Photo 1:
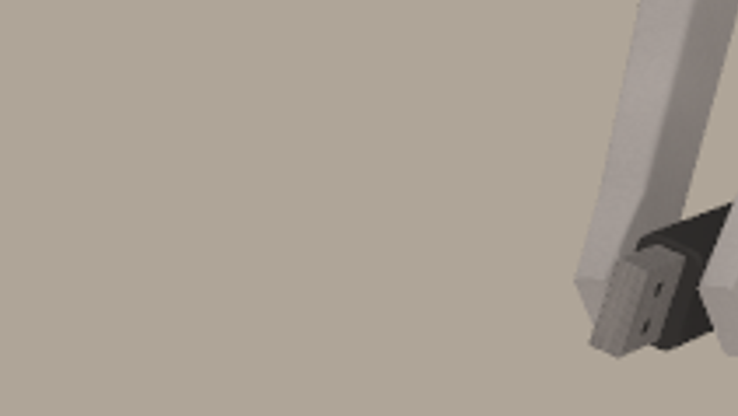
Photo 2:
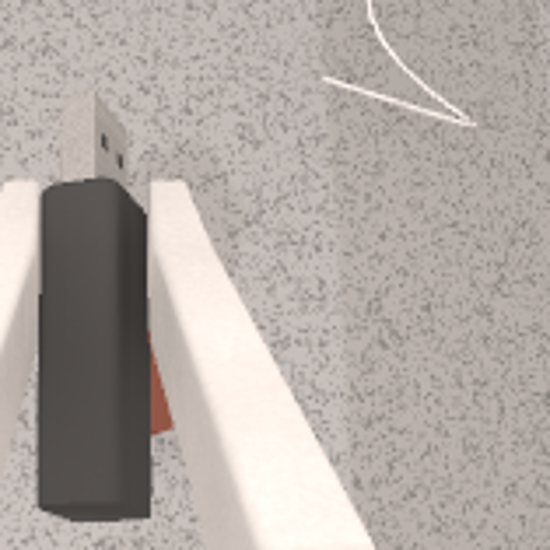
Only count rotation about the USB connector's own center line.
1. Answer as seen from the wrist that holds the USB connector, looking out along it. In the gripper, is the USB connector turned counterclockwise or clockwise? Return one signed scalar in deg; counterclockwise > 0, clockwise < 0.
20.6
